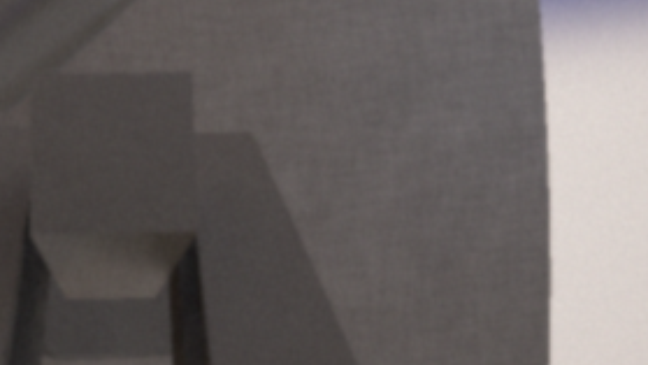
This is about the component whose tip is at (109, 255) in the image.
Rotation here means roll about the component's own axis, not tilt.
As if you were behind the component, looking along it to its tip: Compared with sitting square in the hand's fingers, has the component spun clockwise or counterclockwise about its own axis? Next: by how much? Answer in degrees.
Counterclockwise, 2°
